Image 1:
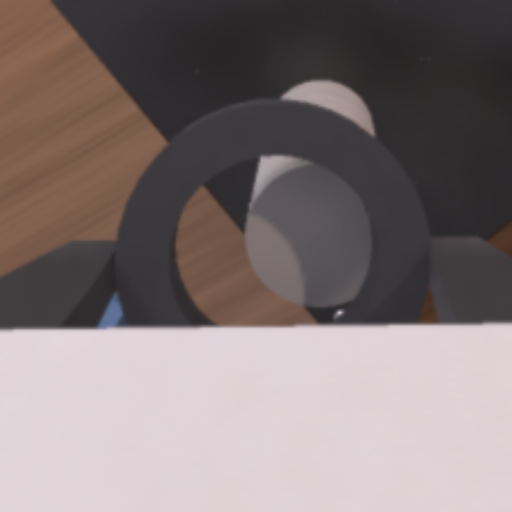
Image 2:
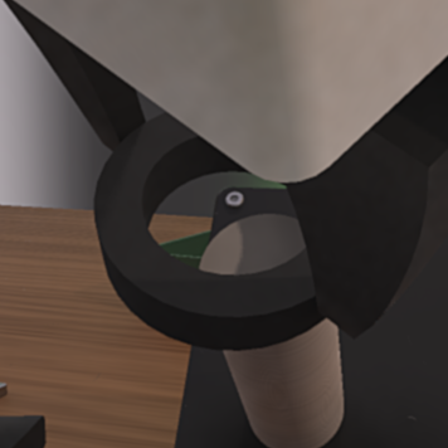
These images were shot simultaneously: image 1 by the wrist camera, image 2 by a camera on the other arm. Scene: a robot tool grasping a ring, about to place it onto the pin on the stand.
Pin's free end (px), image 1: (320, 236)
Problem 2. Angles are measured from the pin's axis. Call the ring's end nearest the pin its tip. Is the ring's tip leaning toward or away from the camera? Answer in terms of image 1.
It's leaning away from the camera.
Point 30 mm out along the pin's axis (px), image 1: (320, 321)
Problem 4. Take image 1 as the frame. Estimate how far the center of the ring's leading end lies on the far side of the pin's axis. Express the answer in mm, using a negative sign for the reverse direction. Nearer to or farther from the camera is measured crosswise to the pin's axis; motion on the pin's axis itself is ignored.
0
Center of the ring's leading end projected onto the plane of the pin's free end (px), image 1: (275, 236)
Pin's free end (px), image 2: (265, 270)
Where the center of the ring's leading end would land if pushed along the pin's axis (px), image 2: (237, 248)
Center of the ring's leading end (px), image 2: (234, 237)
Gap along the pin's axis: 3 mm
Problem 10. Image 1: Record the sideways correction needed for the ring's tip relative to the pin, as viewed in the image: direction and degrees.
Right, 2°
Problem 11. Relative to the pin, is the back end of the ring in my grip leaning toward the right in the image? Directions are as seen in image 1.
Yes
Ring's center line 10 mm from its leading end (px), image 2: (234, 200)
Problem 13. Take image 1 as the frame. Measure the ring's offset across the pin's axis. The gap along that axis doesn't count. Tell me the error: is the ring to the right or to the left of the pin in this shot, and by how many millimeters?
To the left, 7 millimeters
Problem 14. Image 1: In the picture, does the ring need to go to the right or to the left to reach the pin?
It needs to go to the right.
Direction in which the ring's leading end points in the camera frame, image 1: [-0.09, -0.02, 1.00]
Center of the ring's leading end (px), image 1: (274, 244)
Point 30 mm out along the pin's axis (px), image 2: (241, 162)
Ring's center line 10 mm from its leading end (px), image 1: (275, 259)
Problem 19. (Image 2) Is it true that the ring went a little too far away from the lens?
Yes
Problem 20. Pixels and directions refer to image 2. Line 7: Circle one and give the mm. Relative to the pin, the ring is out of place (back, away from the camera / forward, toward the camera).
Back, away from the camera, 6 mm
